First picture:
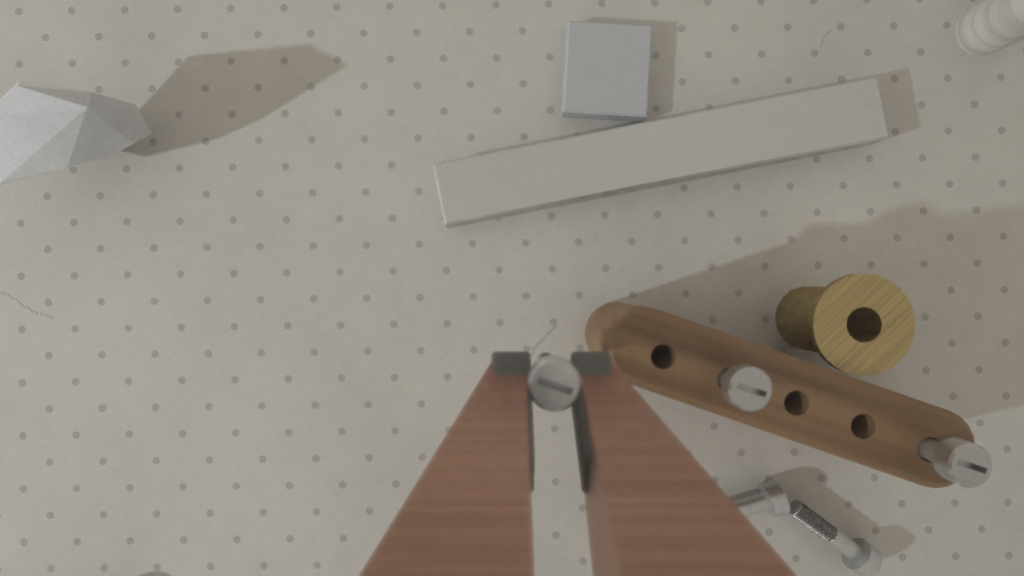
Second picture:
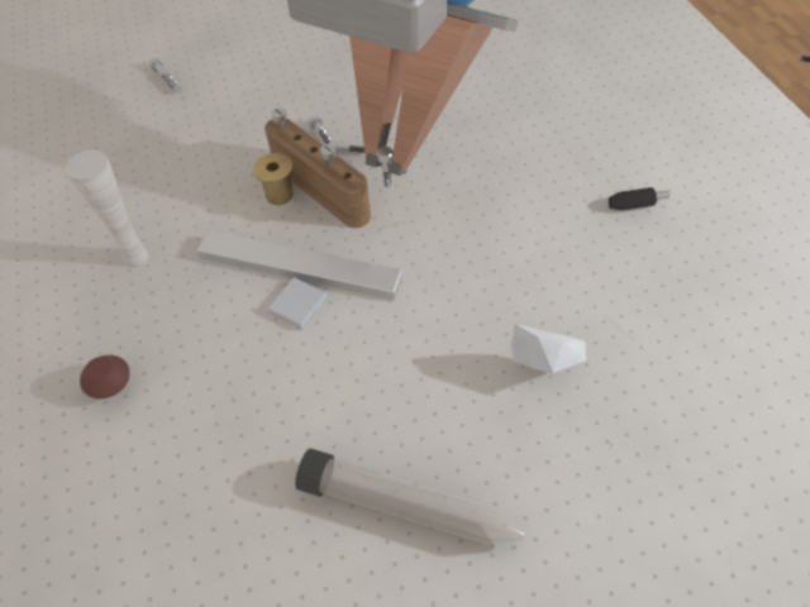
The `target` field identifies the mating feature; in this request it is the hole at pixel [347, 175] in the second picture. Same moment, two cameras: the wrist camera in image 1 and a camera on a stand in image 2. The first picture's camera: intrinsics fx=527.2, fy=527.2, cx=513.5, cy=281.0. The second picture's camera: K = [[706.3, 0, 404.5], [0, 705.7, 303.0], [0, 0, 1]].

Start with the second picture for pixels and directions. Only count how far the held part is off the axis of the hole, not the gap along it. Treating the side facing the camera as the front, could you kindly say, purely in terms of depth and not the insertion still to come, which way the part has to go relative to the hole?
Toward the back
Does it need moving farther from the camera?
Yes.
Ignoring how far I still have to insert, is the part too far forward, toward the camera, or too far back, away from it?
It's too far forward.
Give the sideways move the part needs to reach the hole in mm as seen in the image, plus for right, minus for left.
-23.6 mm
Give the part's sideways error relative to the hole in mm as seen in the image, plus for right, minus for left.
+23.6 mm
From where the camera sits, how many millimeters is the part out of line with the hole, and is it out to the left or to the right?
23.6 mm, to the right
